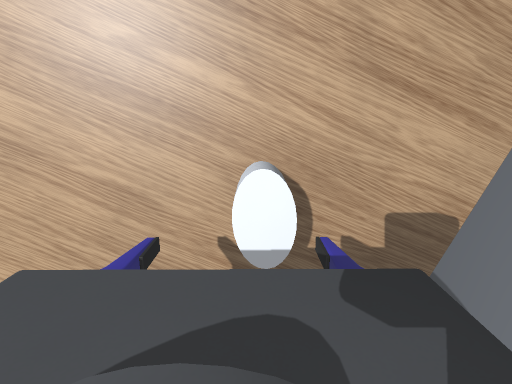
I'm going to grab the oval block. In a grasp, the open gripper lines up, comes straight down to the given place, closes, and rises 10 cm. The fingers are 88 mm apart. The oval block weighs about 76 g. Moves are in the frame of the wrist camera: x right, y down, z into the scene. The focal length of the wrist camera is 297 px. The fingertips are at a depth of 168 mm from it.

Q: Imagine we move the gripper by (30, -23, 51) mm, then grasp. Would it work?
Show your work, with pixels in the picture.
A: Open fingertips: (223, 200) and (342, 200)
Their height above the table: 12 mm
Way in: clear.
The fingers overlap it by 24 mm from their tips.
Width at the pads: 41 mm
Once gripped, the pads press on it about 5° from head-on.
Weight: about 76 g
Center of mass: (263, 212), 7 mm horizontally from the middle of where it's gripped
The pads can hold that.
Answer: Yes.

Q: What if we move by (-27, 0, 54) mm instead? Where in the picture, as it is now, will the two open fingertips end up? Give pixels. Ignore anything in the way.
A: (147, 230) and (265, 230)

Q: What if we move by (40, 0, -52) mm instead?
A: (219, 267) and (445, 266)
